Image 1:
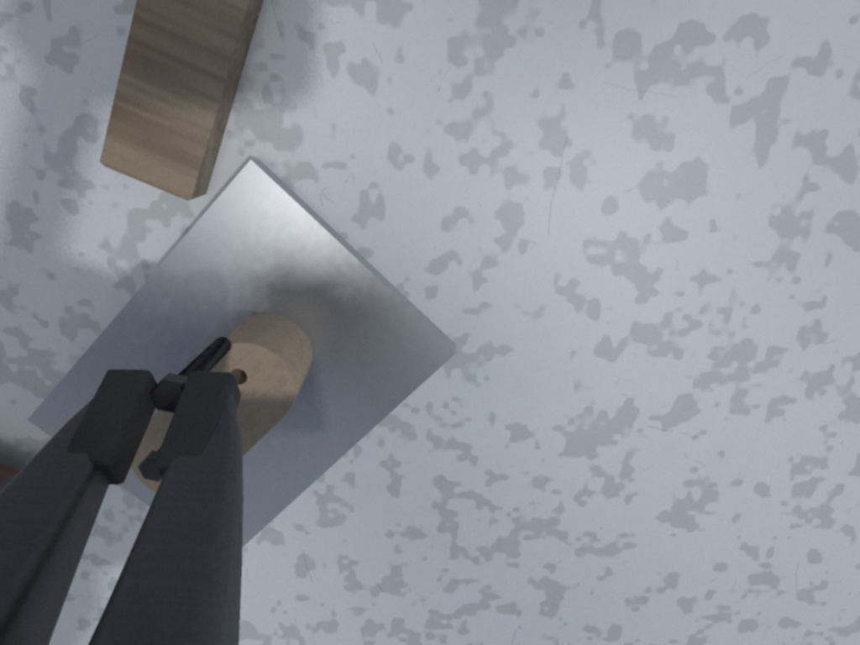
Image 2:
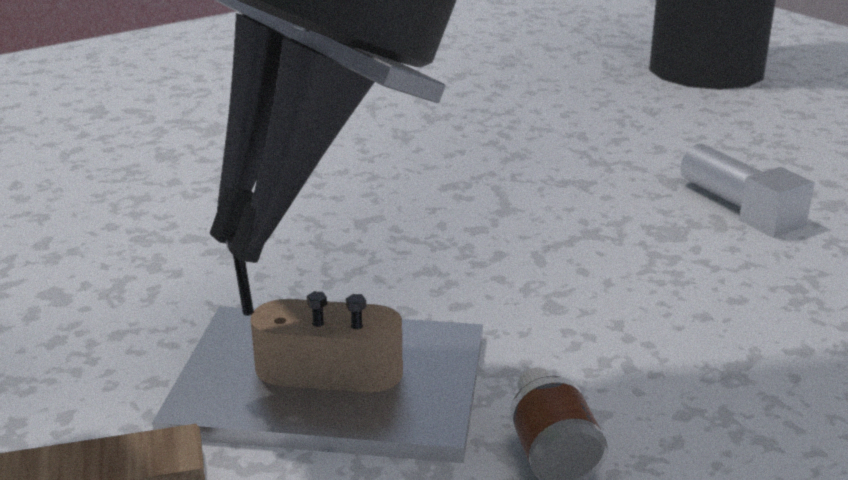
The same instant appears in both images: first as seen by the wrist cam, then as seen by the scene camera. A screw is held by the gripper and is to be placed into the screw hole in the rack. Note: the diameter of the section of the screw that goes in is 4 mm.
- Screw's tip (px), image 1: (223, 344)
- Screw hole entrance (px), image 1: (238, 376)
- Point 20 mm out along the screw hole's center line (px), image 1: (209, 417)
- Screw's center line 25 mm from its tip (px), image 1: (179, 387)
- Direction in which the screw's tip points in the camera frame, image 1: [-0.02, -0.29, 0.96]
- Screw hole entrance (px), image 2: (280, 320)
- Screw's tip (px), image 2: (248, 313)
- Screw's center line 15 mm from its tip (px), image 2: (242, 275)
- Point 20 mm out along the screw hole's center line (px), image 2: (276, 271)
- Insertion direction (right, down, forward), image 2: [0.00, 0.88, 0.47]
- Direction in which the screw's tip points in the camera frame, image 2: [0.06, 0.87, 0.49]
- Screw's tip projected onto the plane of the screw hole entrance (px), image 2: (250, 331)
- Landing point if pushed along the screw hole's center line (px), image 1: (233, 332)
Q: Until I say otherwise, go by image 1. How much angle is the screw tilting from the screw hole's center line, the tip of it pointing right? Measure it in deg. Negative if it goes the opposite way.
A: -1
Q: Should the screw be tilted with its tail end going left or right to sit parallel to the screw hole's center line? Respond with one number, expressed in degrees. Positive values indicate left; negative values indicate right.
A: 1
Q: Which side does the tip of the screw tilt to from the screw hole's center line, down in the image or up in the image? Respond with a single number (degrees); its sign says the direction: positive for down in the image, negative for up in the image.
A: 3
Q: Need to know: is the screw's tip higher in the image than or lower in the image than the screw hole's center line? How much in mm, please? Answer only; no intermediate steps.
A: Higher, 12 mm
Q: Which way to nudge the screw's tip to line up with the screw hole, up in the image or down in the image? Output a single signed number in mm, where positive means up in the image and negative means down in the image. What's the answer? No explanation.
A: -12
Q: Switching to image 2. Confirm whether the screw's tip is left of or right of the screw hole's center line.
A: Left
